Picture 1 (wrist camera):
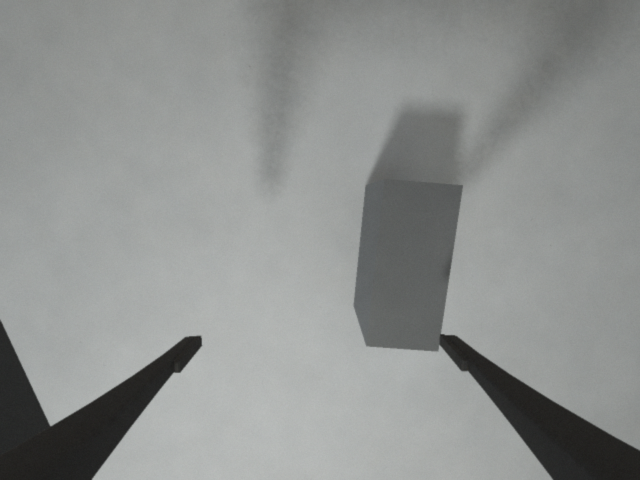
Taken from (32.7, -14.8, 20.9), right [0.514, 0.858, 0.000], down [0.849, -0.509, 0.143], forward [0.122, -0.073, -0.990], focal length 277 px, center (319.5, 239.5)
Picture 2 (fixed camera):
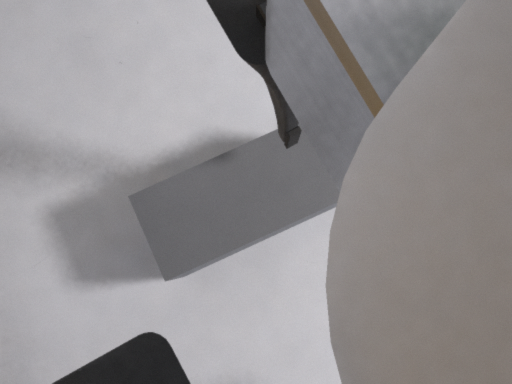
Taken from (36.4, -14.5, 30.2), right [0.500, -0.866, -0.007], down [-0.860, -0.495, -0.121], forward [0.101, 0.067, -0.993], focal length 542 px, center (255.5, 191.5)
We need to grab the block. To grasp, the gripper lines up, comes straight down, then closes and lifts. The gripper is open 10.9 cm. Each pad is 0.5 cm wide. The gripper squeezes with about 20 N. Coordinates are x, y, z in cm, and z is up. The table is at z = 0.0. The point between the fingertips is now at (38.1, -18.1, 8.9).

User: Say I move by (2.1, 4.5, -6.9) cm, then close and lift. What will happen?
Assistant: It's held firmly, and lifts cleanly.

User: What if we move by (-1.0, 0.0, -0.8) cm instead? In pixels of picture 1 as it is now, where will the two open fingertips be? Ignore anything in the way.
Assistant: (197, 315) and (422, 314)

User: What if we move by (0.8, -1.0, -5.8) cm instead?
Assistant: (232, 313) and (393, 312)

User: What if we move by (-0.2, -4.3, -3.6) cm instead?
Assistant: (166, 340) and (348, 340)

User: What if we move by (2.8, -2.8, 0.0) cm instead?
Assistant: (186, 415) and (414, 414)
